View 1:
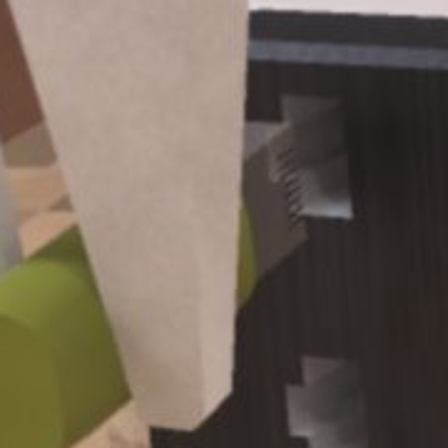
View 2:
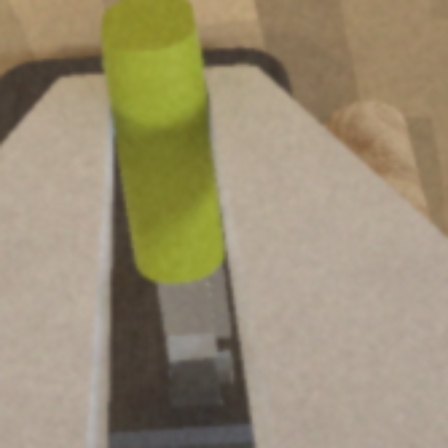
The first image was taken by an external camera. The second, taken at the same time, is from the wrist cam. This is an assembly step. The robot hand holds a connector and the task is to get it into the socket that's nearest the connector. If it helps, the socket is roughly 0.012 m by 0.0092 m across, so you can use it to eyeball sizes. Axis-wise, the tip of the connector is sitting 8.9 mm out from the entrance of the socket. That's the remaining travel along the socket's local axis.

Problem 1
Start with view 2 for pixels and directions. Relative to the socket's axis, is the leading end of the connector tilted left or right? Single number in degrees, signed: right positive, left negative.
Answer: 4

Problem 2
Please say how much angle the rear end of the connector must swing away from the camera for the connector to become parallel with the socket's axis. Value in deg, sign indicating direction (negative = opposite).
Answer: -6

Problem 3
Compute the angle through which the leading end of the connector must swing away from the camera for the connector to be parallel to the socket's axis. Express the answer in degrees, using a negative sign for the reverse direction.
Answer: 6

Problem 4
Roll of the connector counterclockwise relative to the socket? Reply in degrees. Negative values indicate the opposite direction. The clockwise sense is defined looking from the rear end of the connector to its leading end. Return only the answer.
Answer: 0

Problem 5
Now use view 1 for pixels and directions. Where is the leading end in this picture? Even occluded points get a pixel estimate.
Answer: (270, 178)

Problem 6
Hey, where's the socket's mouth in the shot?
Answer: (316, 156)

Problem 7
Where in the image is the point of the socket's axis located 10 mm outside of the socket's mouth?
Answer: (264, 181)

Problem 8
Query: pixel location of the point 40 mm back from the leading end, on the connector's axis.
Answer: (60, 344)

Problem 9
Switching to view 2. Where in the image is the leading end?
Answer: (191, 328)

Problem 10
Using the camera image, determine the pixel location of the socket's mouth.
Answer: (193, 368)

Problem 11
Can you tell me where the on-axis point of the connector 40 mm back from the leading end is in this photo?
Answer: (157, 90)

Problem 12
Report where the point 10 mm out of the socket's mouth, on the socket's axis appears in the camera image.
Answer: (190, 323)

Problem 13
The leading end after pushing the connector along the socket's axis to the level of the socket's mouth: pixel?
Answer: (193, 368)

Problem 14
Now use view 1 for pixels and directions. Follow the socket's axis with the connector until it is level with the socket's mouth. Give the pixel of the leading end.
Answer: (316, 156)

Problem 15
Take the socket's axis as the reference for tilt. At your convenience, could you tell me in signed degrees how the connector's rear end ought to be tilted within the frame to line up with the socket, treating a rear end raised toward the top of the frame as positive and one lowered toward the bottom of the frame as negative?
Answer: +7°

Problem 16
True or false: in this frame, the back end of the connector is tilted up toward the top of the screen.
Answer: False
